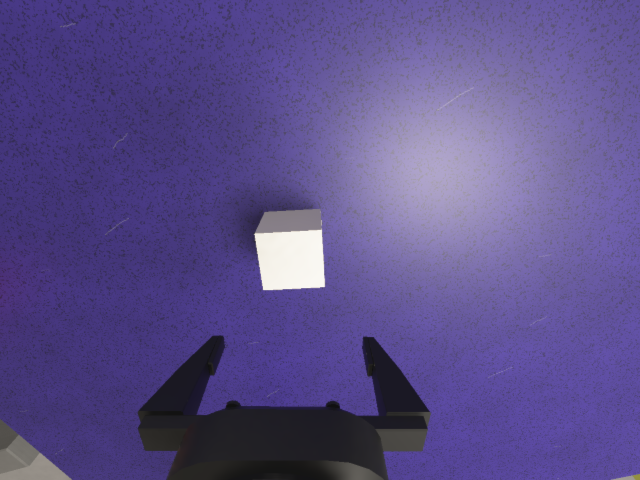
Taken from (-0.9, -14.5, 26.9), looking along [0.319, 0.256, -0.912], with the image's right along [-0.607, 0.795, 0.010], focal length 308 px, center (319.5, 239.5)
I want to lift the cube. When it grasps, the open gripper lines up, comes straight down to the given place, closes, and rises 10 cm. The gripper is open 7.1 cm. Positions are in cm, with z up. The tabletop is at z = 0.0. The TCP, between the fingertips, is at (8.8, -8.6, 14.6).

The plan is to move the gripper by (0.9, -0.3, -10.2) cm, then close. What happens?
It's held firmly, and lifts cleanly.

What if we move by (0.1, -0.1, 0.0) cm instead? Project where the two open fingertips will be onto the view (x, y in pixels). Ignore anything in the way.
(221, 341) and (359, 342)

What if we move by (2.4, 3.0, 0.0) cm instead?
(249, 391) and (375, 392)

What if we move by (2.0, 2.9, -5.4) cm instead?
(266, 323) and (365, 324)

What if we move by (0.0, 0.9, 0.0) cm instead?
(239, 348) and (375, 349)
